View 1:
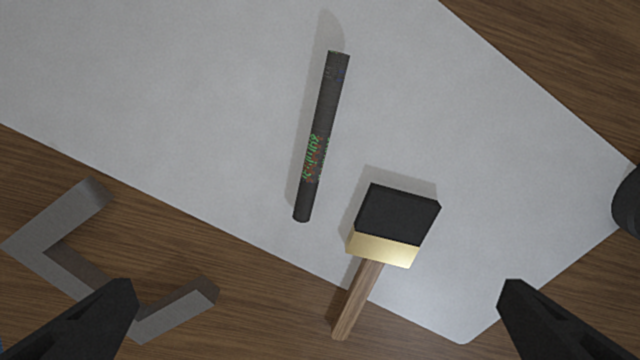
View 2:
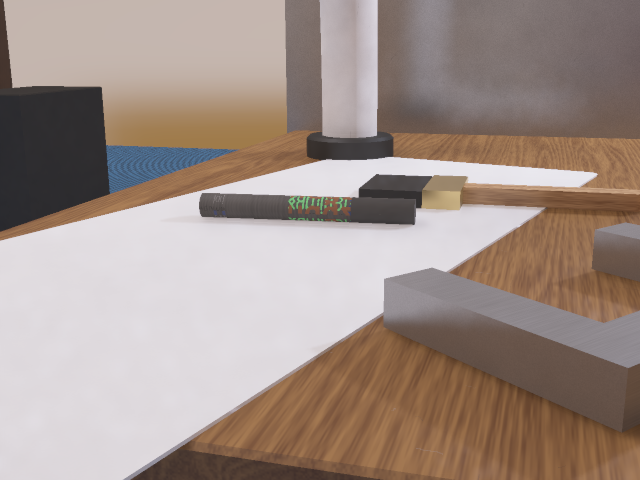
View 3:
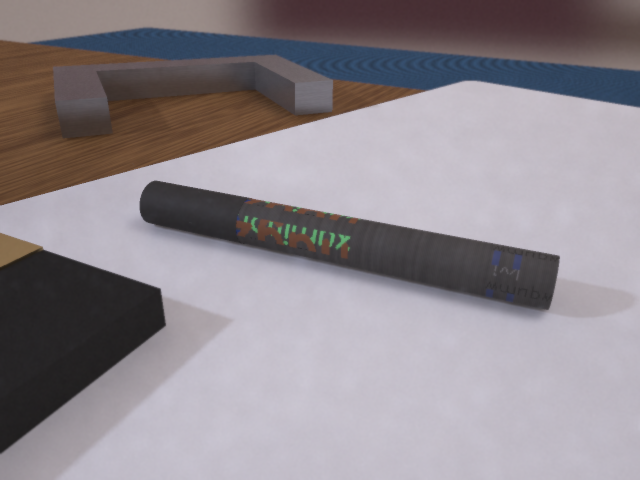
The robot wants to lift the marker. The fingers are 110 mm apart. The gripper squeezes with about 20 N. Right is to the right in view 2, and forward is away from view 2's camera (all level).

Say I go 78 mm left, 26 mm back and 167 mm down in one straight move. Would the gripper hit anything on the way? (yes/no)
no
